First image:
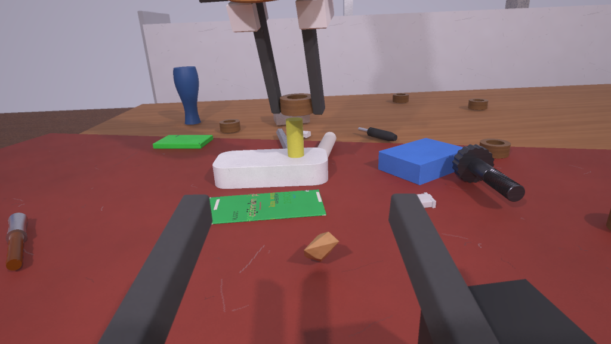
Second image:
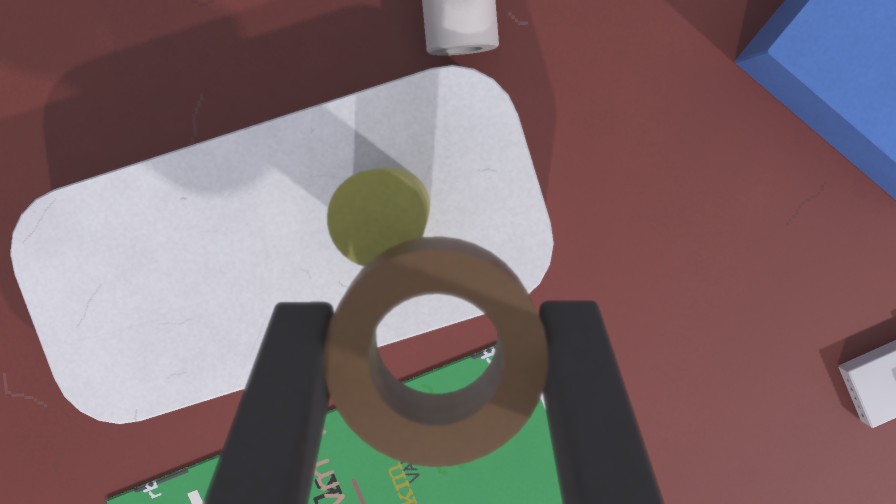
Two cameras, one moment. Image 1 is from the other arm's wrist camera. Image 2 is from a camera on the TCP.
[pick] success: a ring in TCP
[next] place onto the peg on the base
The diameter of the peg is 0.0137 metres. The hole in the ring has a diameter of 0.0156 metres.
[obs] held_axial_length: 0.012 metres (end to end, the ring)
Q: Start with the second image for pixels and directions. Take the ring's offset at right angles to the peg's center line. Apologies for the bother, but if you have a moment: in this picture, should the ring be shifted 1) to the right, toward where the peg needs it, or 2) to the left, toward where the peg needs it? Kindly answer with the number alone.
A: 2

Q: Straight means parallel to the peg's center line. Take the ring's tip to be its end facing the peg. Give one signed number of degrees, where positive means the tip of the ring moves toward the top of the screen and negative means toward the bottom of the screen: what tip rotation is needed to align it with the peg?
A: -2

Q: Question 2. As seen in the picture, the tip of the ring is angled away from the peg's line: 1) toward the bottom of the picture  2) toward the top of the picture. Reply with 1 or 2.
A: 2

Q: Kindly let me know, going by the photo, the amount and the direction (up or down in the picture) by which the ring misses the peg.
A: Down, 14 mm

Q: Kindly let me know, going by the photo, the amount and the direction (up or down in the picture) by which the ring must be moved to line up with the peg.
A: Up, 14 mm

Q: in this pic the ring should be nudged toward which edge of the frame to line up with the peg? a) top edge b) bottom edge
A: a
